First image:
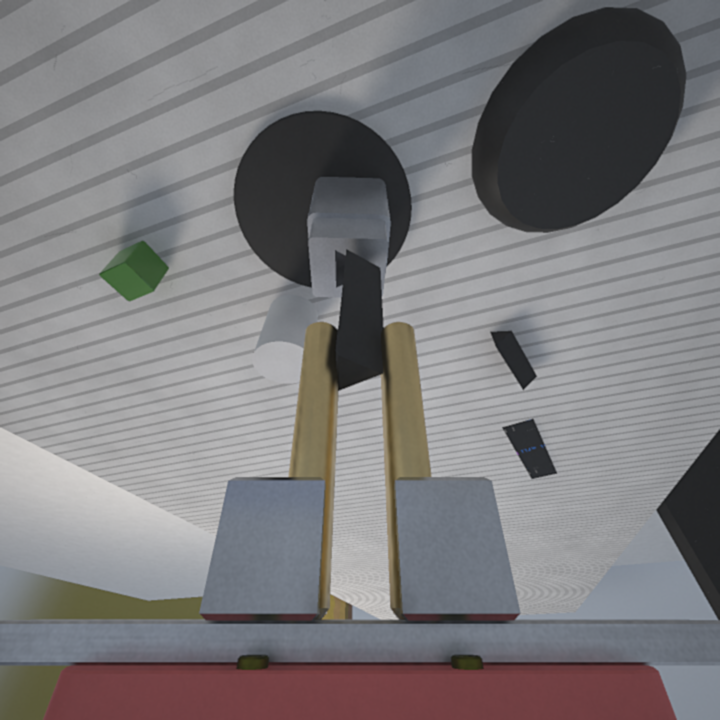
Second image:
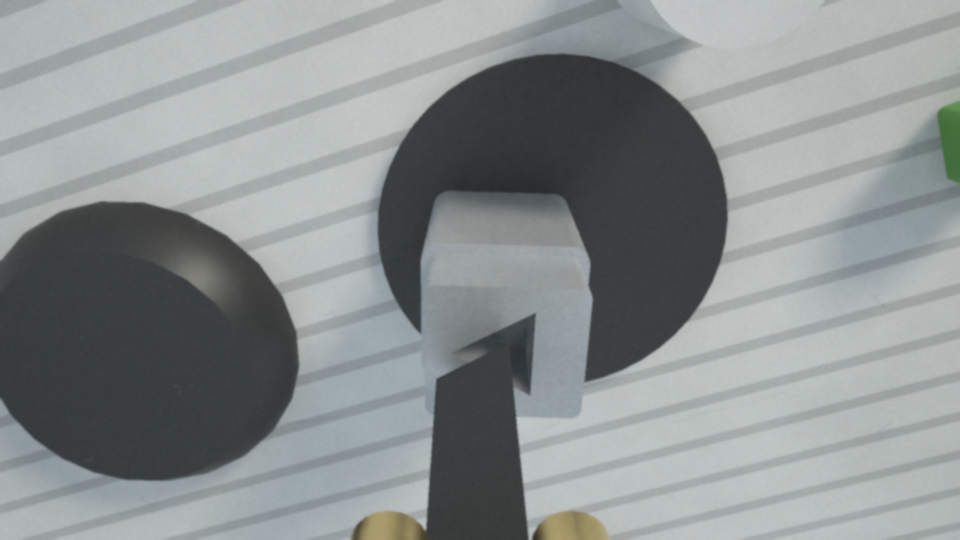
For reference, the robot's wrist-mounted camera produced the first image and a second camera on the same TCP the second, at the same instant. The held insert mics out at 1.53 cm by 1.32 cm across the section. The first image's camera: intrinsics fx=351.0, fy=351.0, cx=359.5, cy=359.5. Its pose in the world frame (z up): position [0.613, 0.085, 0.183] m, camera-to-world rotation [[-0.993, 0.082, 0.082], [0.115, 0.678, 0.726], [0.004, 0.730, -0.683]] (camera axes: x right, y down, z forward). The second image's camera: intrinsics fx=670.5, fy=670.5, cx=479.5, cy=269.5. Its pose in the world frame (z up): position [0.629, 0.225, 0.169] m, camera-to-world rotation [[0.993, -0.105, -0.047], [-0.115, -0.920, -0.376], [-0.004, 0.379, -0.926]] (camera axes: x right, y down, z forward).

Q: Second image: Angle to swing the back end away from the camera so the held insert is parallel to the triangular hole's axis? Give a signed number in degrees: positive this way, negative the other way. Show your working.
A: If it were straight, the held insert would be seen about 31° from end-on
It's seen about 36° from end-on
Its back end leans 36 - 31 = 5° away from the camera, so its leading end points toward the camera
Answer: -5
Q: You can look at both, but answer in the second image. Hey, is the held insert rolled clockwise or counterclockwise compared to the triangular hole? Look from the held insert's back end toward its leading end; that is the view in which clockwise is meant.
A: Counterclockwise
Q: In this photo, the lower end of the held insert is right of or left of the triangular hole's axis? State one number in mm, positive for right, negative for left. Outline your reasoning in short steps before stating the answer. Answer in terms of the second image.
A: Leading end at (484, 376), triangular hole at (505, 354)
Gap along the axis ≈ 2.6 mm
Pushed straight in, it lands at (484, 369)
Its miss has a component of 22.2 px left
Scale that way ≈ 5.33 px/mm
Offset = 22.2 / 5.33 = 4.2 mm
Answer: -4.2
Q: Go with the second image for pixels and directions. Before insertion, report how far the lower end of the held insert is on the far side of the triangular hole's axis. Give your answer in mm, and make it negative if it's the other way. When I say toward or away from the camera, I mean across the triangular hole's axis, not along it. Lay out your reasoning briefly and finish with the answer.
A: The second image: leading end at (484, 376), triangular hole at (505, 354)
The first image: leading end at (358, 266), triangular hole at (348, 270)
Let g be the gap along the axis, d the offset away from the second image's camera, and s the offset to the right in the second image
s ≈ -4.2 mm
In the second image it looks 3.7 mm out along the axis: 0.49 g + 0.87 d + 0.03 s = 3.7
In the first image it looks -1.4 mm out along the axis: 0.54 g - 0.84 d + 0.08 s = -1.4
Solving: g = 2.6 mm, d = 2.9 mm
Answer: 2.9
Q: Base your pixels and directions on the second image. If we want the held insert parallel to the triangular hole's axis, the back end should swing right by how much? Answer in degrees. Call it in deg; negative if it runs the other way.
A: -1
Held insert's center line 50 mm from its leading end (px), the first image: (354, 350)
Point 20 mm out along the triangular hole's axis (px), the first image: (347, 300)
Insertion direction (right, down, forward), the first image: [0.00, -0.73, 0.68]
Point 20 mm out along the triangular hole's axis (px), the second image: (509, 416)
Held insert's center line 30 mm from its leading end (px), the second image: (488, 498)
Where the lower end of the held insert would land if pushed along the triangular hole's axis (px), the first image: (358, 263)
